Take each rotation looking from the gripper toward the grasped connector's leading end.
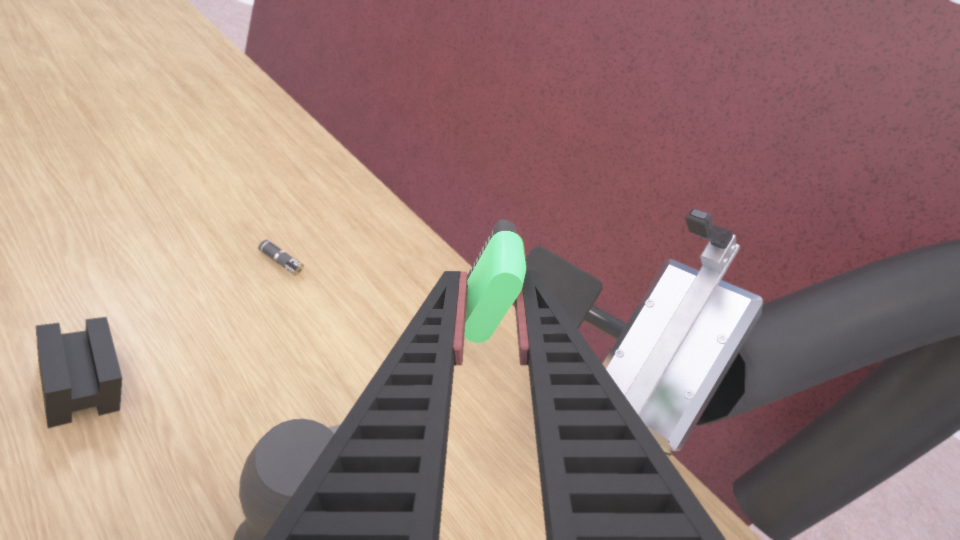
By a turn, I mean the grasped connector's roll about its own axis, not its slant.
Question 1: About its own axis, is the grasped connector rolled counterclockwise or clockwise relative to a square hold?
clockwise
